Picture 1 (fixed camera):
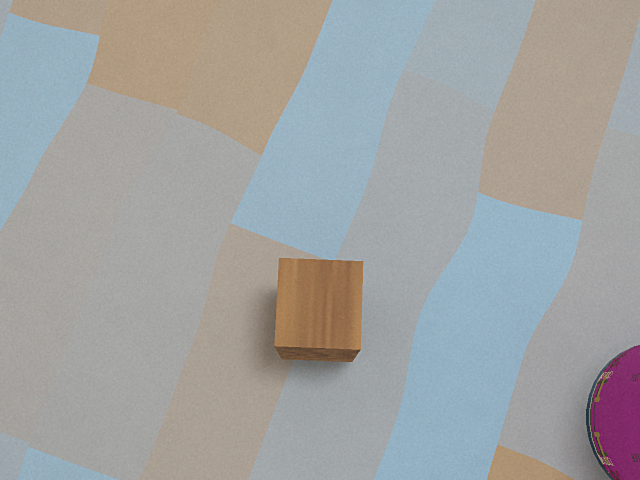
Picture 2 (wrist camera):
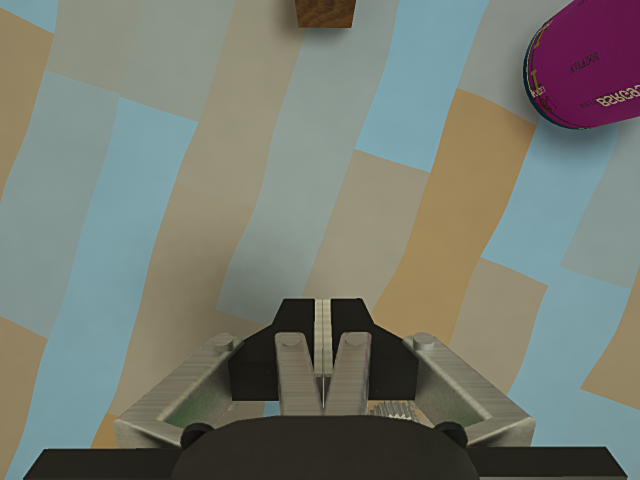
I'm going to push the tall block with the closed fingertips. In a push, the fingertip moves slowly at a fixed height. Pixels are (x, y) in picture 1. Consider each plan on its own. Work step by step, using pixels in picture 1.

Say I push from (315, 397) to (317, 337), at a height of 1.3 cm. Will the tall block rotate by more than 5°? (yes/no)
Center of mass: (318, 314)
The line of the push goes through the center of mass.
That leaves almost no lever to turn it.
Answer: no

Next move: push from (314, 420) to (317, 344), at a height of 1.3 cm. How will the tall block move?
Center of mass: (318, 314)
The line of the push goes through the center of mass.
That leaves almost no lever to turn it.
Answer: It slides along with almost no turn.

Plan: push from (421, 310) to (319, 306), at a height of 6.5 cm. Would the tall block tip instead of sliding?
Center of mass: (318, 314)
The push is 6.5 cm up, and the edge of the base is 1.6 cm past the center of mass.
Tipping takes table friction over about 0.2, and most tables have more.
Answer: Yes
